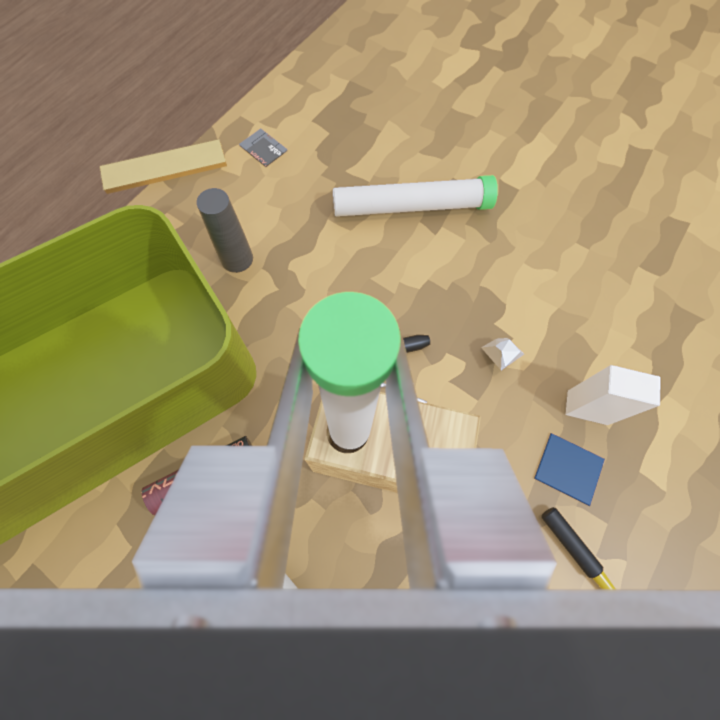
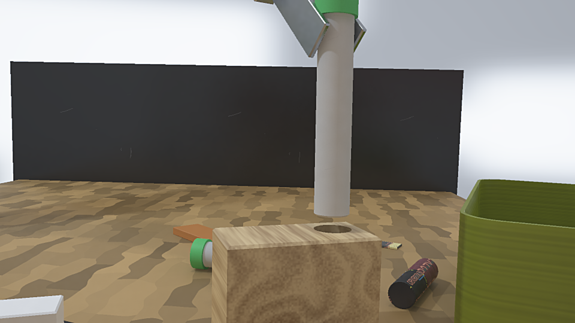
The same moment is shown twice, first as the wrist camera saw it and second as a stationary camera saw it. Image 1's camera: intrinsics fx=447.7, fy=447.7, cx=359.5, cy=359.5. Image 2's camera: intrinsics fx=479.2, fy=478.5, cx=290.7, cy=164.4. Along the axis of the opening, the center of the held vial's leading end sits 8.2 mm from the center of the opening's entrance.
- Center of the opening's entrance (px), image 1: [347, 432]
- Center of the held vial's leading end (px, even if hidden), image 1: [349, 428]
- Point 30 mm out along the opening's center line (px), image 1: [347, 419]
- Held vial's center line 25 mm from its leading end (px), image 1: [349, 418]
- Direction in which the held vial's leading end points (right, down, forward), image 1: [-0.02, 0.33, 0.94]
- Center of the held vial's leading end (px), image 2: [331, 214]
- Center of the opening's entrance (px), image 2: [332, 228]
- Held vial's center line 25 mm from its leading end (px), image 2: [332, 171]
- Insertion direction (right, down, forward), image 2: [-0.02, 1.00, 0.09]
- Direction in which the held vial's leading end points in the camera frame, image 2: [-0.02, 1.00, 0.07]
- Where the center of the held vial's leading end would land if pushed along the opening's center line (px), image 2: [331, 229]
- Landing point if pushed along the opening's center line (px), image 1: [349, 431]

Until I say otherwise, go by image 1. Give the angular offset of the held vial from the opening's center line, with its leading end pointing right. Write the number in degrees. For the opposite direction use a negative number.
0

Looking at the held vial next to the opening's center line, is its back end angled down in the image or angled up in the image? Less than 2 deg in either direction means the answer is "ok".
ok
